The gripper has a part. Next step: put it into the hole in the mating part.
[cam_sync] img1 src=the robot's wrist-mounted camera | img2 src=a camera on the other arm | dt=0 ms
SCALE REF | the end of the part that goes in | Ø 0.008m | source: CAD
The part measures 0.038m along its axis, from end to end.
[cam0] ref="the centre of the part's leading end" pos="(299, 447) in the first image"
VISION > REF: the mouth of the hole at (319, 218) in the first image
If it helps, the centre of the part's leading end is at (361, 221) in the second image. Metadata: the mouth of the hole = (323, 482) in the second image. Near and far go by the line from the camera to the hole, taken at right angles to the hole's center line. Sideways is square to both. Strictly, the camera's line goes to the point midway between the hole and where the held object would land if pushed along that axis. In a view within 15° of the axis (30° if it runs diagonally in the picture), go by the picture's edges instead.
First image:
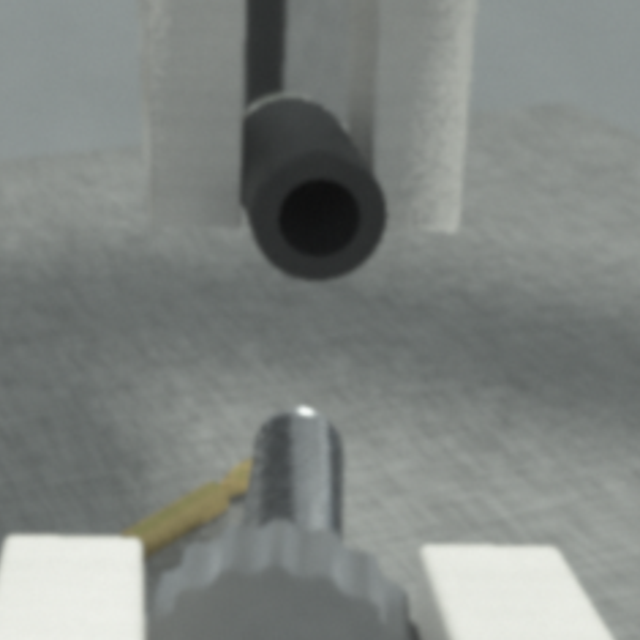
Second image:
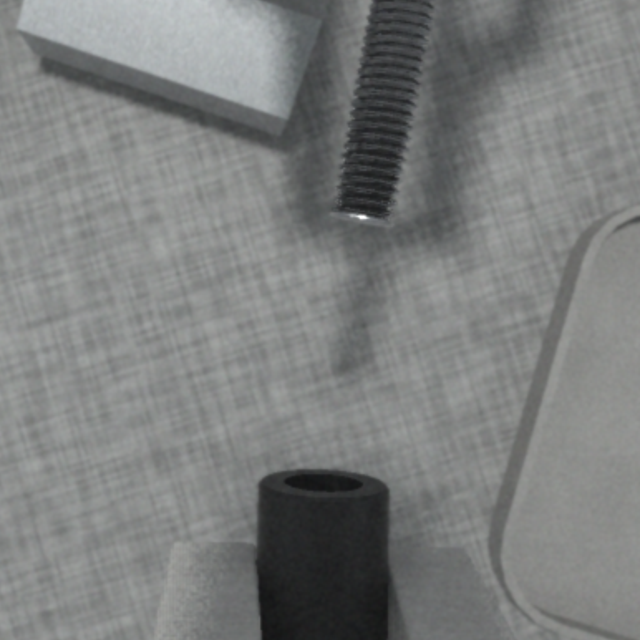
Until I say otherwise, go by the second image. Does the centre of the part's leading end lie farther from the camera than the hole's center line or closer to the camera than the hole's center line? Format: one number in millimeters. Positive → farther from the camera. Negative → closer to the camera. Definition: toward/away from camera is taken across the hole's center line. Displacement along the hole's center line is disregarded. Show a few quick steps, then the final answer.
The second image: tip at (361, 221), hole at (323, 482)
The first image: tip at (299, 447), hole at (319, 218)
Let g be the gap along the axis, d the offset away from the second image's camera, and s the offset to the right in the second image
s ≈ 3.8 mm
In the second image it looks 30.5 mm out along the axis: 0.97 g + 0.22 d = 30.5
In the first image it looks 17.2 mm out along the axis: 0.34 g + 0.78 d - 0.53 s = 17.2
Solving: g = 28.7 mm, d = 12.1 mm
=> 12.1
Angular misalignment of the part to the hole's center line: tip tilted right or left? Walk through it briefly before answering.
Tip at (361, 221)
20 mm back along its center line: (393, 55)
If it were straight, that would be at (364, 53)
The difference has a component of 29.1 px right
At about 8.58 px/mm, that's 29.1 / 8.58 = 3.4 mm
Its rear end leans asin(3.4 / 20) = 10° that way, so its tip points left
=> left
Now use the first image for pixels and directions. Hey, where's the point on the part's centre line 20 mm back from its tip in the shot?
(289, 562)
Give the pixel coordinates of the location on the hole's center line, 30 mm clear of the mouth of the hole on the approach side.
(371, 326)
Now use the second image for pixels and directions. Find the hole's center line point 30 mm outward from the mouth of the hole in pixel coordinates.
(327, 203)
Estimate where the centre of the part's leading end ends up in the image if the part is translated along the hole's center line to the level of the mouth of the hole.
(358, 460)
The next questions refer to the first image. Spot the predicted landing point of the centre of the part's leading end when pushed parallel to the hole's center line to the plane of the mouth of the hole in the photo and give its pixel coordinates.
(261, 327)
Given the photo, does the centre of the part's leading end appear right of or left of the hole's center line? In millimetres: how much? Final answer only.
9.6 mm left
